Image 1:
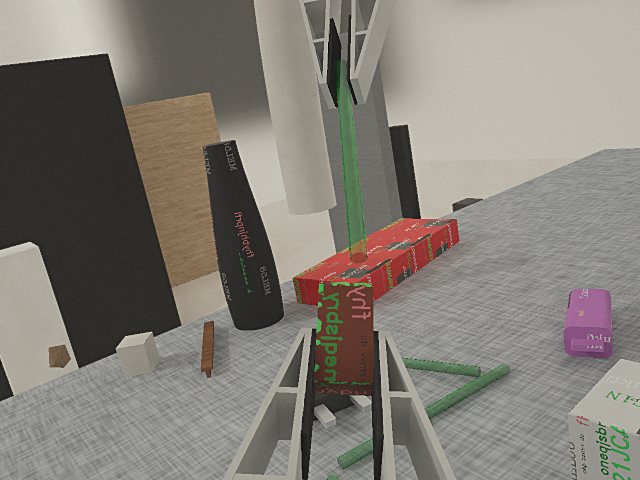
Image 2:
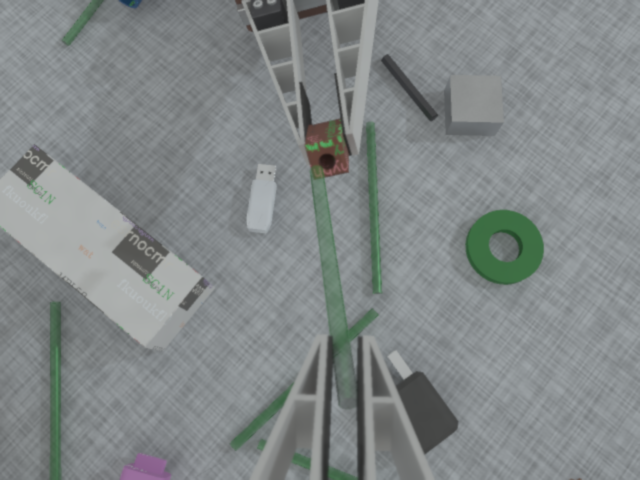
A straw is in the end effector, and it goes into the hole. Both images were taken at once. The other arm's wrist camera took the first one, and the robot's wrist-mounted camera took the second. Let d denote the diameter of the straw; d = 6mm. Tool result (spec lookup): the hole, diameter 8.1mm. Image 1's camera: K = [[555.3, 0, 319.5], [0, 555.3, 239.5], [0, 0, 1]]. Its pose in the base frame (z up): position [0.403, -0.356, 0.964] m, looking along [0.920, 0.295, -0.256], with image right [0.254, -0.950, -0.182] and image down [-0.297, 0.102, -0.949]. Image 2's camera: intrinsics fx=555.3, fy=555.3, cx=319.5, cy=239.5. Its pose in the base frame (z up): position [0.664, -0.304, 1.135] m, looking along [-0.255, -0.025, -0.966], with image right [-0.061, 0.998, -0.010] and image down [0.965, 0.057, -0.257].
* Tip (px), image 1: (358, 258)
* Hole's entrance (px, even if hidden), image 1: (345, 291)
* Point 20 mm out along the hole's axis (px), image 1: (347, 237)
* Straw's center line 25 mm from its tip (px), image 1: (354, 203)
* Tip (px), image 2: (316, 171)
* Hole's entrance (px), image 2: (327, 161)
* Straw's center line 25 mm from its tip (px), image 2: (321, 206)
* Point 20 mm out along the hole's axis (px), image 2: (325, 179)
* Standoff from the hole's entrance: 11.7 mm
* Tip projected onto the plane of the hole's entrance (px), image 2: (317, 161)
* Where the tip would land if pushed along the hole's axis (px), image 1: (358, 290)
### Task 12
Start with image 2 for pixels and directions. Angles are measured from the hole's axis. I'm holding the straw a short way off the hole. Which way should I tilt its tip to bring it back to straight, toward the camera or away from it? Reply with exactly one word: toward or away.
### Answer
away
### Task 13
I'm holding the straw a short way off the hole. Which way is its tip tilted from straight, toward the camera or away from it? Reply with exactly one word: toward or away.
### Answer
toward
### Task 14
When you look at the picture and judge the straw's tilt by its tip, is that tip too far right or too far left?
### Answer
The tip is too far left.
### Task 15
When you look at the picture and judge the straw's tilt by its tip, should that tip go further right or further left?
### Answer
The tip should go further right.
